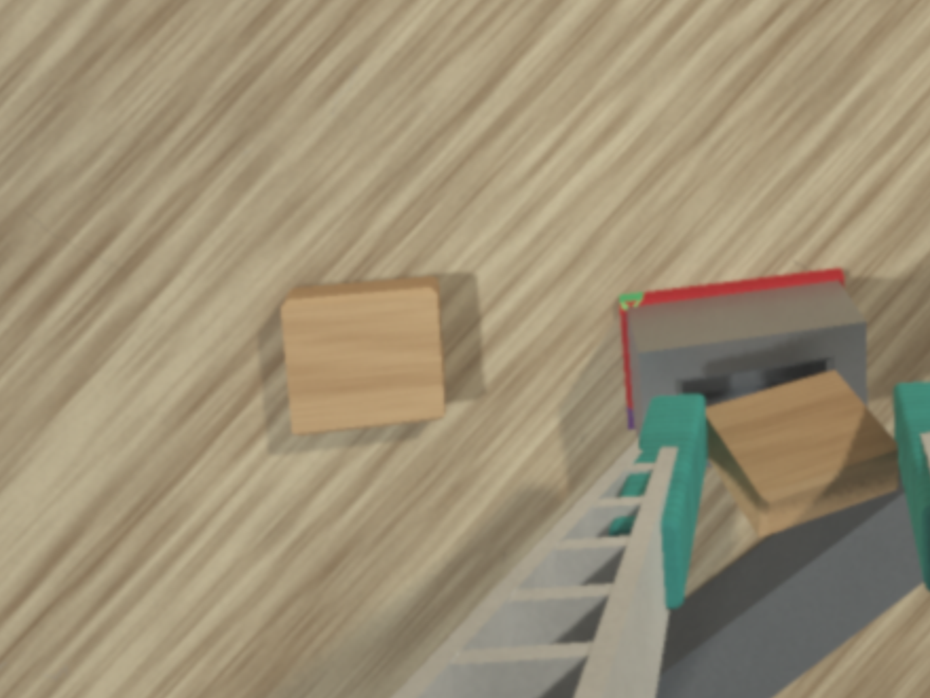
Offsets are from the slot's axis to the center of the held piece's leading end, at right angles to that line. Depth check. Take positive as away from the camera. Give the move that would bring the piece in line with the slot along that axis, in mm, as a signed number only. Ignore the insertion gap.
+2.7
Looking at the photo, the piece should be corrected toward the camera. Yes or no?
No
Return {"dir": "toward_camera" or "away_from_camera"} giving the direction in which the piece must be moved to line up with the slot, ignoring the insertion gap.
{"dir": "away_from_camera"}
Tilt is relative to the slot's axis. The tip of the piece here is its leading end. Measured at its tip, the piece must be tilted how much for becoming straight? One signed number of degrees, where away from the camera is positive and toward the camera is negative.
+13°
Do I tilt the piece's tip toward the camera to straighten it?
No.
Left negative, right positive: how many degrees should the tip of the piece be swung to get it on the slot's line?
9°
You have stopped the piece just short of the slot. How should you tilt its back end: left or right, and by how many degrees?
Left, 9°
